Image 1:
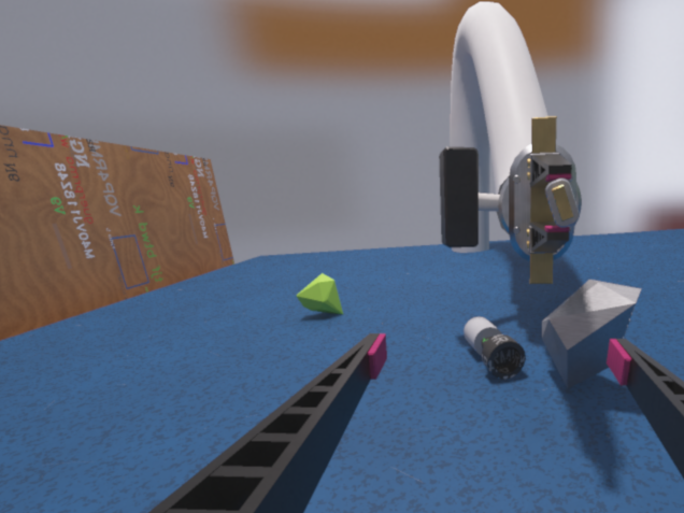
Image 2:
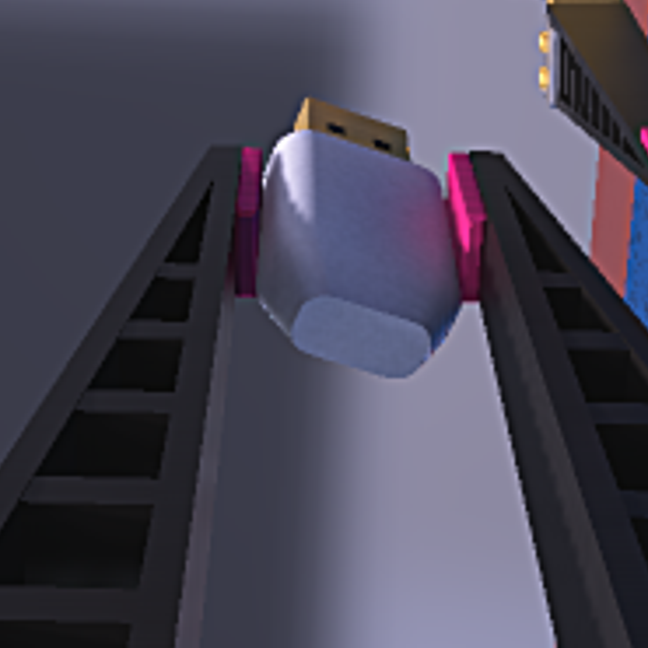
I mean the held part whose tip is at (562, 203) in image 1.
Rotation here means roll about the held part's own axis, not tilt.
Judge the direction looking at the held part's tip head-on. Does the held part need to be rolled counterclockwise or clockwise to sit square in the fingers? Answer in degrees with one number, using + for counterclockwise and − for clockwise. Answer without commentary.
-19.4
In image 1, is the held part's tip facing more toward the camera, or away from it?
toward
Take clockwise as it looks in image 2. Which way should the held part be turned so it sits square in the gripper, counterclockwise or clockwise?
counterclockwise
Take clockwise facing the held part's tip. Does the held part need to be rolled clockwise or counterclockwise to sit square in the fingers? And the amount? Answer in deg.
19.4 degrees clockwise
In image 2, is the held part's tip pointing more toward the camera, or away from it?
away
